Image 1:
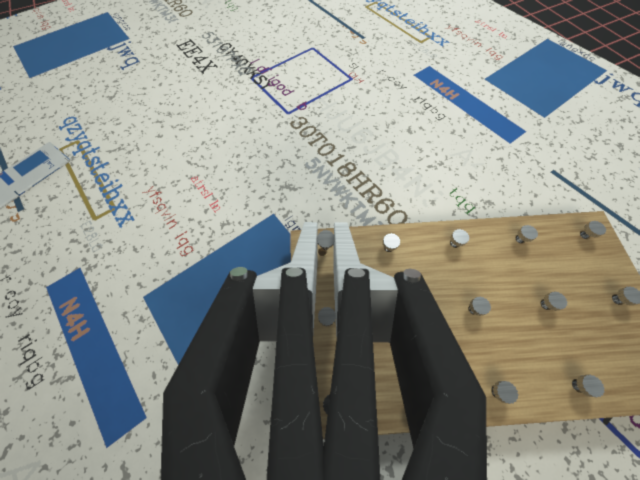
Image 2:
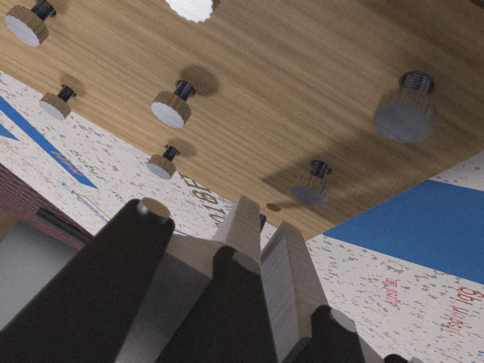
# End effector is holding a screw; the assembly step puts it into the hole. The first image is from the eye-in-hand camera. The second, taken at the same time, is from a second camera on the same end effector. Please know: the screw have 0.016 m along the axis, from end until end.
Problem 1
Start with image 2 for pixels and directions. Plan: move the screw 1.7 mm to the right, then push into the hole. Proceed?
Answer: Not yet. Swing the screw's tail end 2 deg to the left and 13 deg away from the viewer, pivoting on its tip. Then make that move, and slide it straight in.
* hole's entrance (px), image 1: [322, 251]
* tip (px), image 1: [325, 247]
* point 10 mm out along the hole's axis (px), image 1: [321, 242]
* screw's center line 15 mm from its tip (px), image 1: [325, 239]
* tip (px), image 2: [261, 216]
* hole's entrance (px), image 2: [273, 208]
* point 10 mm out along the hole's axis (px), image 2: [257, 240]
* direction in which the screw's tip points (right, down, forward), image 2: [0.37, -0.71, 0.60]
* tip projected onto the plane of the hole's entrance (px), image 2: [267, 205]
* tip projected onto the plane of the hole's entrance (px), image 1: [325, 250]
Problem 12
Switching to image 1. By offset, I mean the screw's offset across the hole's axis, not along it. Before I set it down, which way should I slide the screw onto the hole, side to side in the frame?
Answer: Left
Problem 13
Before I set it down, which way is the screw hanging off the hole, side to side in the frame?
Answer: Right
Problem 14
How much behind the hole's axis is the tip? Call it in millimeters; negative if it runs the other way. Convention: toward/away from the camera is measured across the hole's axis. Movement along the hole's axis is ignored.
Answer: 0.7
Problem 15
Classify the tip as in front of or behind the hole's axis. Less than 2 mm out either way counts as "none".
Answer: none
